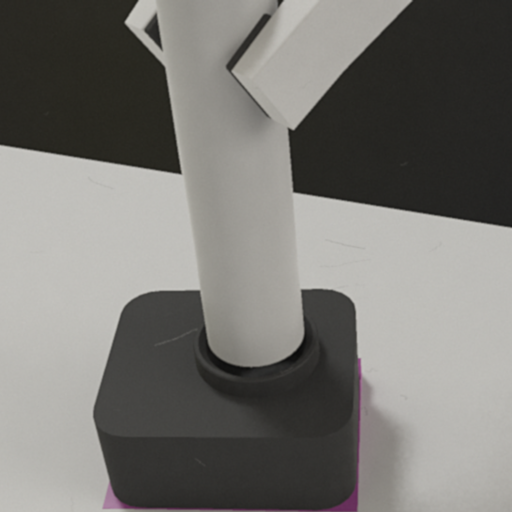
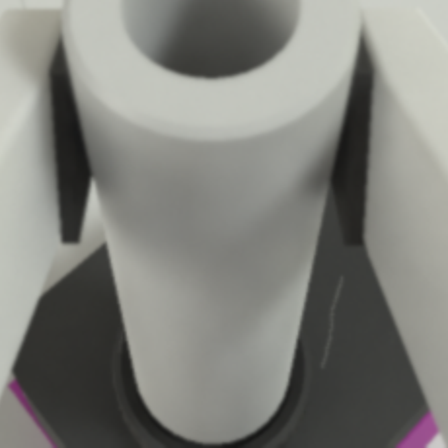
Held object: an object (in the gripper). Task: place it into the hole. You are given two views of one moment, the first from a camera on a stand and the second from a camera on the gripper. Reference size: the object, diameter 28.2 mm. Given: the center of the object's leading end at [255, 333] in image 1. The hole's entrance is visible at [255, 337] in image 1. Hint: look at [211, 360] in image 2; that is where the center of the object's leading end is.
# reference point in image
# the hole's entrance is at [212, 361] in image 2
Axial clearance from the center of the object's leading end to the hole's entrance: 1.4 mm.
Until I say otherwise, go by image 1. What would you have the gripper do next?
It's lined up and straight, so push it straight in.
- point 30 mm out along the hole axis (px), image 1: [245, 255]
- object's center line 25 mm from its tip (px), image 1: [247, 265]
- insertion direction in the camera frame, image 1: [0.09, 0.78, 0.62]
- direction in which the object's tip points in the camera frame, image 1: [0.09, 0.78, 0.62]
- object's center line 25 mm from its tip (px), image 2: [211, 314]
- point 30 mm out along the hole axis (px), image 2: [212, 304]
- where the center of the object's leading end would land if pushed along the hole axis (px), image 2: [211, 362]
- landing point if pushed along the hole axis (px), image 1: [256, 337]
